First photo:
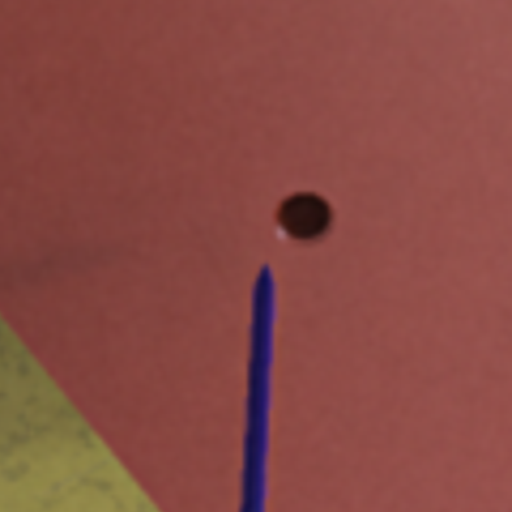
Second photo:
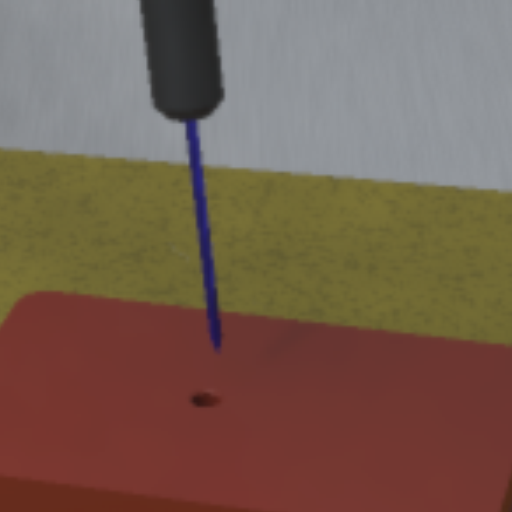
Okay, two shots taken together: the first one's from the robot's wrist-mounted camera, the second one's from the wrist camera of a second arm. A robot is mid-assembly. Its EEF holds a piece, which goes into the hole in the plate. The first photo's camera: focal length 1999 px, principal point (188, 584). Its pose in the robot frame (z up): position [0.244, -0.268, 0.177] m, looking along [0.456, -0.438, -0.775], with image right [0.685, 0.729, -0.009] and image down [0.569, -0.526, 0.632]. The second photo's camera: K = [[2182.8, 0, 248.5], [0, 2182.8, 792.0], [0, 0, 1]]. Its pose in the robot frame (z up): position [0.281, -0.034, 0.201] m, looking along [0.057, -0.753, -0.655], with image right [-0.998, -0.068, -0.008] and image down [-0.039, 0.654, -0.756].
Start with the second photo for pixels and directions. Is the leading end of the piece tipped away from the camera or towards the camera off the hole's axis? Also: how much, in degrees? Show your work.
If it were straight, the piece would be seen about 60° from end-on
It's seen about 71° from end-on
Its back end leans 71 - 60 = 11° away from the camera, so its leading end points towards the camera
Answer: towards, 11°
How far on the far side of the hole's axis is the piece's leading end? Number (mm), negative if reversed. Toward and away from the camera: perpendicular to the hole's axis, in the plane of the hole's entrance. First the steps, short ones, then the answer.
The second photo: leading end at (218, 354), hole at (205, 398)
The first photo: leading end at (265, 263), hole at (304, 219)
Let g be the gap along the axis, d the offset away from the second photo's camera, and s the offset to the right in the second photo
s ≈ 2.0 mm
In the second photo it looks 6.4 mm out along the axis: 0.86 g + 0.51 d = 6.4
In the first photo it looks -3.3 mm across the axis (right is positive): -0.73 d - 0.68 s = -3.3
Solving: g = 5.9 mm, d = 2.7 mm
Answer: 2.7
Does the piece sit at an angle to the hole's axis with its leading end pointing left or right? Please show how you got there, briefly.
Leading end at (218, 354)
30 mm back along its center line: (194, 150)
If it were straight, that would be at (214, 163)
The difference has a component of 19.8 px left
At about 7.12 px/mm, that's 19.8 / 7.12 = 2.8 mm
Its back end leans asin(2.8 / 30) = 5° that way, so its leading end points right
Answer: right
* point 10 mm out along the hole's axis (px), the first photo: (308, 282)
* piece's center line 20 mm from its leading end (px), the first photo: (255, 446)
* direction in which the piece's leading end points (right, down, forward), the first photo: [0.06, -0.77, 0.63]
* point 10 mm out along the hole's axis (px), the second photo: (204, 338)
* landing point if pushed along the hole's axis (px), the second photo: (218, 388)
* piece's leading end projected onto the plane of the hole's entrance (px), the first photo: (264, 226)
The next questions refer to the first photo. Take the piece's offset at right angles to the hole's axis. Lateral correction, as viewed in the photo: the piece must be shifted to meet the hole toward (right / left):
Right
